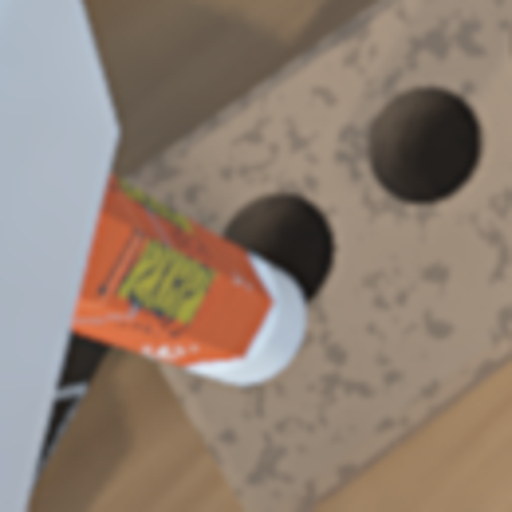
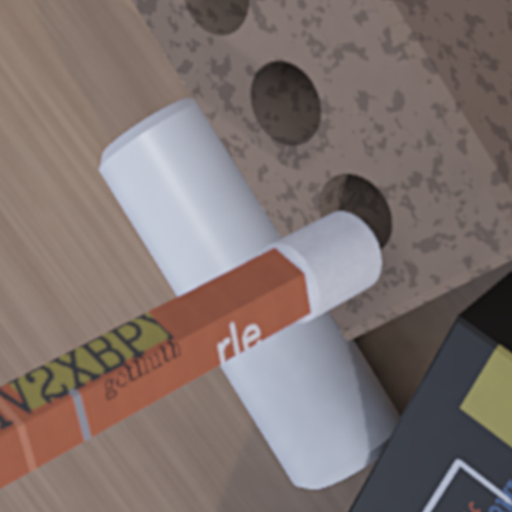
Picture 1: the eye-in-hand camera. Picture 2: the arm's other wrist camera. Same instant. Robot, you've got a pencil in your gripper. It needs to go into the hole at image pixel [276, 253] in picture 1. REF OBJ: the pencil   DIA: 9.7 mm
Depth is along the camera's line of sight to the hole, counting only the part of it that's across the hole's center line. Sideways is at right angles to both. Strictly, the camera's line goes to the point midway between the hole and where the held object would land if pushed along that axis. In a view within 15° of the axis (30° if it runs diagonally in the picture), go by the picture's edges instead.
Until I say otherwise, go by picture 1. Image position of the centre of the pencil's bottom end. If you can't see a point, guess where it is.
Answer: [252, 325]

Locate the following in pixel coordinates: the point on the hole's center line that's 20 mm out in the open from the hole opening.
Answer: [221, 255]

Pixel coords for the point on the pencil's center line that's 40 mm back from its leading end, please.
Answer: [114, 263]

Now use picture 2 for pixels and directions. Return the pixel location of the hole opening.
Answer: [354, 215]

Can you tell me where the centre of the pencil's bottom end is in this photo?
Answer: [355, 247]

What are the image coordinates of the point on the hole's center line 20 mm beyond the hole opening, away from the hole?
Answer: [259, 277]

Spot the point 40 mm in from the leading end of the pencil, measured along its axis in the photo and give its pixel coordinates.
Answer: [88, 390]

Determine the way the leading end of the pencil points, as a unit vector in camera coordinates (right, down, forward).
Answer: [0.75, -0.41, 0.53]

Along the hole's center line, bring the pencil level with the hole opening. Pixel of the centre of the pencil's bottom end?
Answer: [395, 219]

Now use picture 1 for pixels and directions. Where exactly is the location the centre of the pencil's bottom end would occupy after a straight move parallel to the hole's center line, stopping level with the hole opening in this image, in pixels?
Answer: [276, 321]

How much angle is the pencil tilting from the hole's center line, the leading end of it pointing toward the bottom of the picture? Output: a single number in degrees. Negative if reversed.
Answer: 8

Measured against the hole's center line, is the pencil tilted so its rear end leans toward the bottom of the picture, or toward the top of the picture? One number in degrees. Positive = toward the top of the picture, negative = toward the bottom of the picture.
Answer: 8

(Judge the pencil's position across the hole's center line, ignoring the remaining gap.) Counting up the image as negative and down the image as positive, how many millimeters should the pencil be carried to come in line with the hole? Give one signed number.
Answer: -6.0 mm

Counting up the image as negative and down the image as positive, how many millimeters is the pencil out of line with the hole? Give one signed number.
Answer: +6.0 mm
